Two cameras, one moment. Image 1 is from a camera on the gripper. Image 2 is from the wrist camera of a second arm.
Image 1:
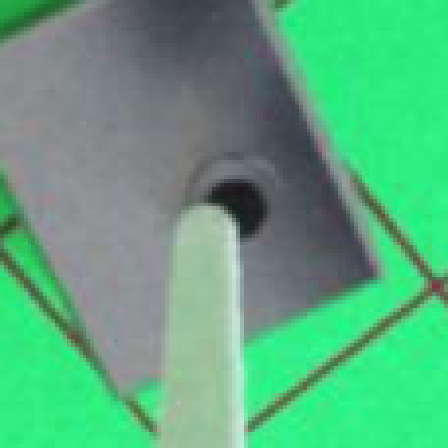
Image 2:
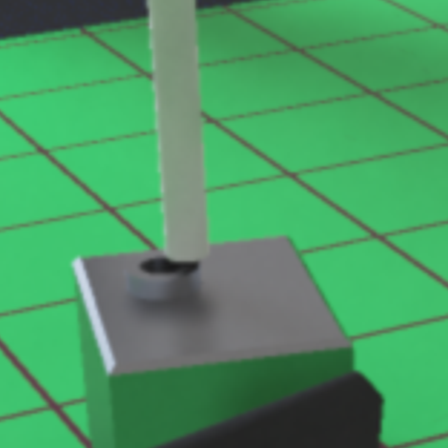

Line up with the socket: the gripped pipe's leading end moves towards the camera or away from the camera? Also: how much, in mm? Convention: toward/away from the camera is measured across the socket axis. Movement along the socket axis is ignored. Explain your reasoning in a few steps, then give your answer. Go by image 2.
Image 2: tip at [187, 253], socket at [162, 265]
Image 1: tip at [205, 234], socket at [235, 209]
Let g be the gap along the axis, d the offset away from image 2's camera, and s the offset to the right in image 2
s ≈ 4.1 mm
In image 2 it looks 1.7 mm out along the axis: 0.93 g + 0.38 d = 1.7
In image 1 it looks 2.7 mm out along the axis: 0.22 g + 0.94 d + 0.25 s = 2.7
Solving: g = 1.2 mm, d = 1.5 mm
Final answer: 1.5 mm towards

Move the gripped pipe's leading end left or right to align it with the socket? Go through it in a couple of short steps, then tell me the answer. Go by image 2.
Tip at [187, 253], socket at [162, 265]
Gap along the axis ≈ 1.2 mm
Pushed straight in, it lands at [188, 260]
Its miss has a component of 25.7 px right
Scale that way ≈ 6.25 px/mm
Offset = 25.7 / 6.25 = 4.1 mm
Final answer: left
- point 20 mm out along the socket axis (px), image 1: [237, 250]
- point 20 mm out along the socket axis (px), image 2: [154, 145]
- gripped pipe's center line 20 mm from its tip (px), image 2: [180, 133]
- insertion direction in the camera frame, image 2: [0.02, 0.87, 0.49]
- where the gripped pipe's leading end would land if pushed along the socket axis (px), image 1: [205, 232]
